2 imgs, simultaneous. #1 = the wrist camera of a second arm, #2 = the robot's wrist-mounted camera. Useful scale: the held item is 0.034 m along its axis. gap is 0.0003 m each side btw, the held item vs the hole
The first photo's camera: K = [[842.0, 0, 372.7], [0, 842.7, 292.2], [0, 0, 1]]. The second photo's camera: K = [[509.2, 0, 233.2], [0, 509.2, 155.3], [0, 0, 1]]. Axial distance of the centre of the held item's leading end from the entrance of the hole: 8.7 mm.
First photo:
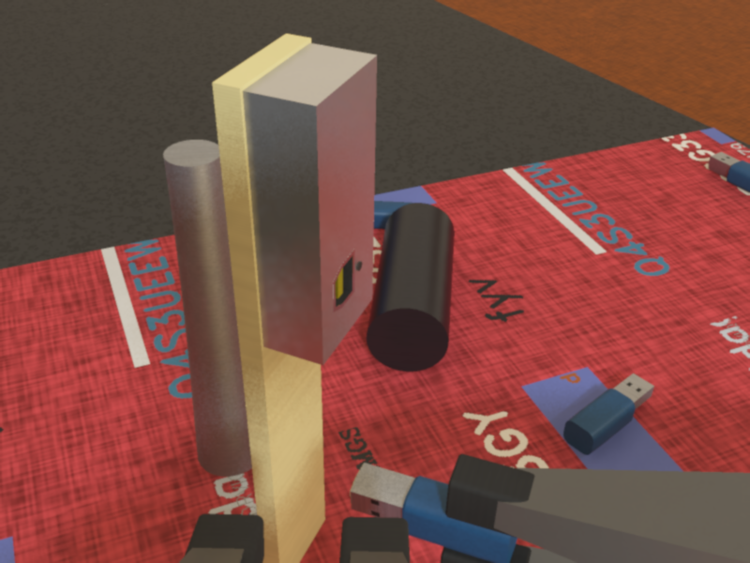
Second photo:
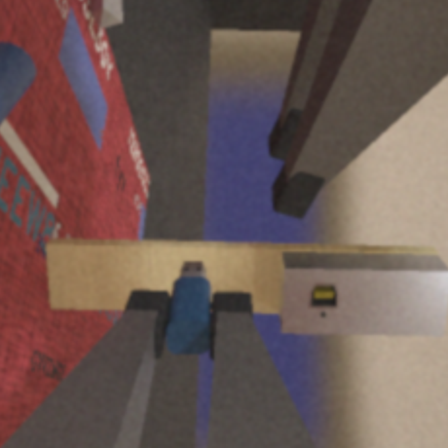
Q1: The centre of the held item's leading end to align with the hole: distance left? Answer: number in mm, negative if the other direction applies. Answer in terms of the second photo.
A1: -40.9

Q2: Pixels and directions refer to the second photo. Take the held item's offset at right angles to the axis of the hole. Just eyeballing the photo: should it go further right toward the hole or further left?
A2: It should go further right.

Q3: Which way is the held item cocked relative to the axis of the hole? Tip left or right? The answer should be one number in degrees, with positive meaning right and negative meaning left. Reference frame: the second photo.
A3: -3

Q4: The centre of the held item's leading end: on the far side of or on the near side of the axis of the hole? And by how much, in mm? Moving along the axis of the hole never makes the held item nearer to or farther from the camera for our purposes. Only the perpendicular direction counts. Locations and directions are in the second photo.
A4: Near side, 17.0 mm

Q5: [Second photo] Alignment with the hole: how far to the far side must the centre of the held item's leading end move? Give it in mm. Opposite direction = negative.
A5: 17.0

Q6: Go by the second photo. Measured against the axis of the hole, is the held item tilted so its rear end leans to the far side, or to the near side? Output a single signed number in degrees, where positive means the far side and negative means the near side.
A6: 1
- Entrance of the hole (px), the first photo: [343, 283]
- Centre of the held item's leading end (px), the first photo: [357, 487]
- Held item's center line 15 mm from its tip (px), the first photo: [423, 508]
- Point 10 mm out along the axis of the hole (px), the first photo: [391, 296]
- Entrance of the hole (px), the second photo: [324, 296]
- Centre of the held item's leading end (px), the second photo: [193, 271]
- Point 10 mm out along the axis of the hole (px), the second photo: [329, 312]
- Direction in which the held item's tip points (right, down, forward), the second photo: [-0.04, -0.25, 0.97]
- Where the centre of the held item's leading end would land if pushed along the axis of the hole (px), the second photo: [195, 259]
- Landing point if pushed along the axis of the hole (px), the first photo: [320, 474]
